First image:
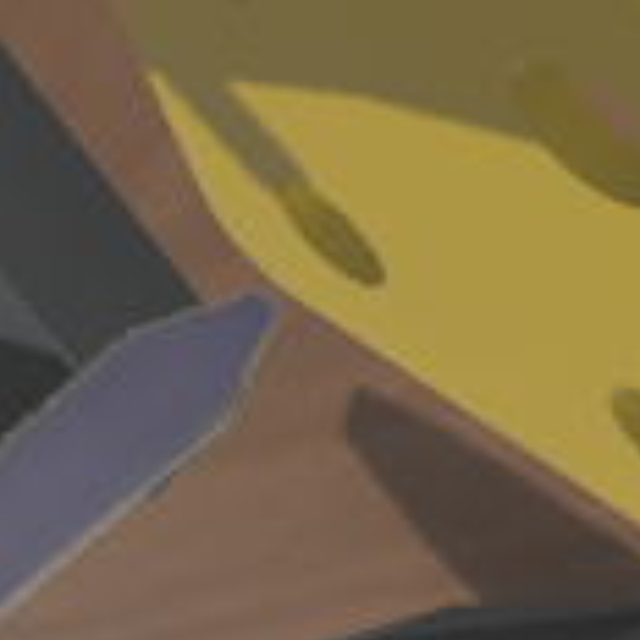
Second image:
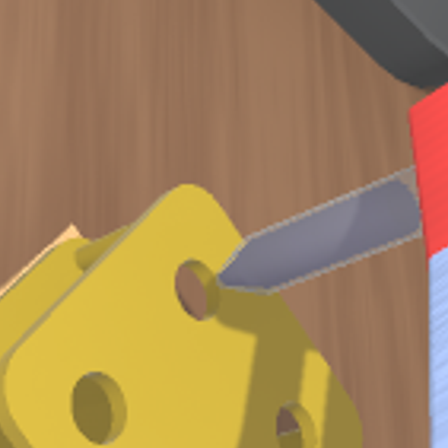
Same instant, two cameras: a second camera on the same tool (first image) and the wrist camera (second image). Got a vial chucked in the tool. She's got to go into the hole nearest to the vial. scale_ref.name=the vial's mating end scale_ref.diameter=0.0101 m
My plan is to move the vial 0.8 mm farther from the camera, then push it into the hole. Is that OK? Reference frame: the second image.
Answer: Yes. It's already straight, so go ahead.
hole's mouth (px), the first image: (329, 233)
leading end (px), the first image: (271, 297)
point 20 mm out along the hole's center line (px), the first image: (123, 410)
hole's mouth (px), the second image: (197, 289)
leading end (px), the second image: (220, 280)
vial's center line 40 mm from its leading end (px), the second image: (405, 205)
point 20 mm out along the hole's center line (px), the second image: (282, 255)
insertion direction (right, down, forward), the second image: [-0.74, 0.38, 0.55]
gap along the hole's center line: 6.4 mm
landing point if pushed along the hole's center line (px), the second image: (194, 290)
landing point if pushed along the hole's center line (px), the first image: (337, 240)

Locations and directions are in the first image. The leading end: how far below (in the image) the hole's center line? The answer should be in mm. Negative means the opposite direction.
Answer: 0.8

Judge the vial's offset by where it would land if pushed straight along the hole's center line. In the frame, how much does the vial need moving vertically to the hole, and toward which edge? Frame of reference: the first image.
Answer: 0.8 mm, toward the top edge
